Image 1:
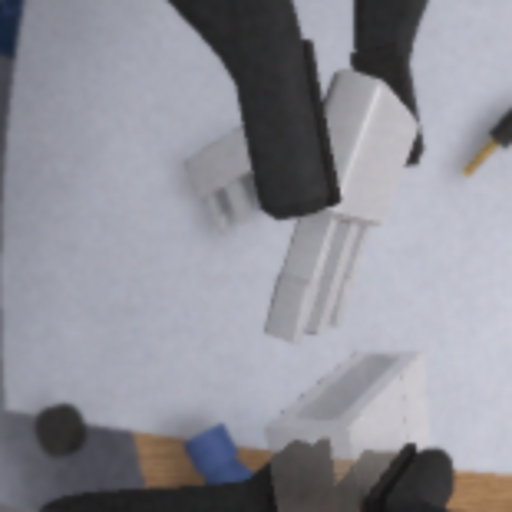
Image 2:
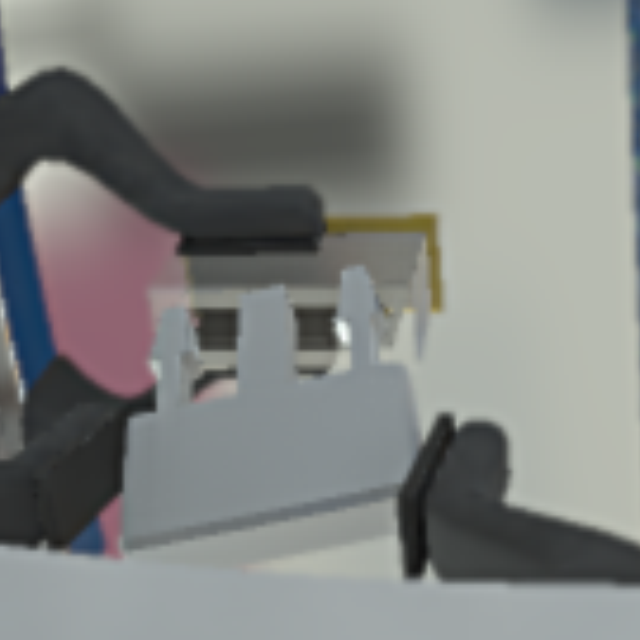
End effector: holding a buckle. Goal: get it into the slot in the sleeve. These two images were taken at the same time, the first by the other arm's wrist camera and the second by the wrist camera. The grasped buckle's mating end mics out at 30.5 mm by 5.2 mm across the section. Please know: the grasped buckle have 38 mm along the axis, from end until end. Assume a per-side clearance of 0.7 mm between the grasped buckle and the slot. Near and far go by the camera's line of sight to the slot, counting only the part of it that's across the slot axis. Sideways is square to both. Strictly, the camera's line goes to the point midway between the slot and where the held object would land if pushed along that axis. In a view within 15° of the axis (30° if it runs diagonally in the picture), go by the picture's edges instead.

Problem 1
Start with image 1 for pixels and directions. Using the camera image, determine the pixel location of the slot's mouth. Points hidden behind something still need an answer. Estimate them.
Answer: (353, 383)
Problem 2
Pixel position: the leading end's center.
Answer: (305, 329)
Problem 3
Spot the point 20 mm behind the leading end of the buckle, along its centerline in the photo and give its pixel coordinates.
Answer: (344, 205)
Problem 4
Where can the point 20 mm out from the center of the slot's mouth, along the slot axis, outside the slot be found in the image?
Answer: (344, 253)
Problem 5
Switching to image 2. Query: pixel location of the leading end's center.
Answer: (266, 302)
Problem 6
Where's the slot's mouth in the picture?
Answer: (280, 328)
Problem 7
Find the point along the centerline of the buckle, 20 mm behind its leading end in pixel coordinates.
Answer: (269, 418)
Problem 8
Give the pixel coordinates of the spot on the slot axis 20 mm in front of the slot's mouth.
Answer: (246, 401)
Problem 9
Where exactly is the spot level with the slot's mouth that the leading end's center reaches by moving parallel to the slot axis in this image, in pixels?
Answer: (280, 276)
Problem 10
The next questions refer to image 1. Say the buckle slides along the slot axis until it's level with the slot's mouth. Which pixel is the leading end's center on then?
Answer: (310, 379)
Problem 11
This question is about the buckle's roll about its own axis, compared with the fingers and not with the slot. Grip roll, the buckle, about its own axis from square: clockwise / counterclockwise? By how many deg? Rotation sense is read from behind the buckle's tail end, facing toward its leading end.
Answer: 3 degrees counterclockwise
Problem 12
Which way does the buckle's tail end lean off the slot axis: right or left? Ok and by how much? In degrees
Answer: 21 degrees right
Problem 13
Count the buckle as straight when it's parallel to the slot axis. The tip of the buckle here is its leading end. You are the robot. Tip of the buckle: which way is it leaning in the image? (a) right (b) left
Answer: b
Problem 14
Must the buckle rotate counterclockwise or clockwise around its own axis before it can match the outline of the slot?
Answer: clockwise
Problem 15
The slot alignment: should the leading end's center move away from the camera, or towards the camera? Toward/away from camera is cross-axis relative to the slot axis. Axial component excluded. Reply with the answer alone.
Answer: towards
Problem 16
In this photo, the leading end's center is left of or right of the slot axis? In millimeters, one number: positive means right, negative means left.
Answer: -6.7
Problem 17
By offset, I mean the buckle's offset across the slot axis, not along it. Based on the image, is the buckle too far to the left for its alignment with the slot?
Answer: Yes
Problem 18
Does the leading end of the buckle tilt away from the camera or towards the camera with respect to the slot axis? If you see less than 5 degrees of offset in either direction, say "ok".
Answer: ok
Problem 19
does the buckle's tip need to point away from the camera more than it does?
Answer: yes
